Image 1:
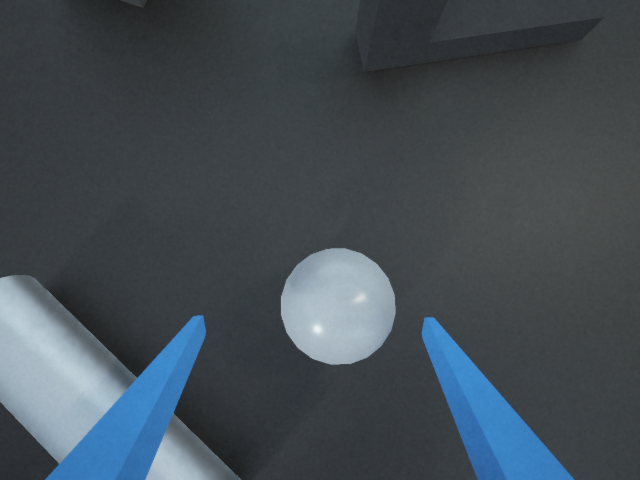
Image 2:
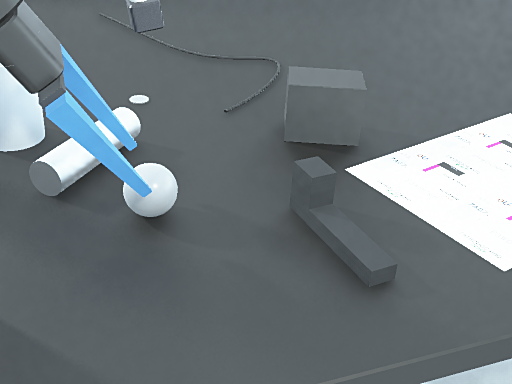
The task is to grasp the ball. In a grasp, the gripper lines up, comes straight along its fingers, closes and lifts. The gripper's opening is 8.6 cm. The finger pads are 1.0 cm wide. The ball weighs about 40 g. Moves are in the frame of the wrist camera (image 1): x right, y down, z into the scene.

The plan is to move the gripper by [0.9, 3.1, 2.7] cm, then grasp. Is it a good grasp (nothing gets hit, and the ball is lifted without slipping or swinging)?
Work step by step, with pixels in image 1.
Open fingertips: [242, 374] and [423, 375]
Their height above the table: 1.1 cm
Way in: clear.
Between the pads: nothing. They close 0.7 cm to the side of it.
Answer: No
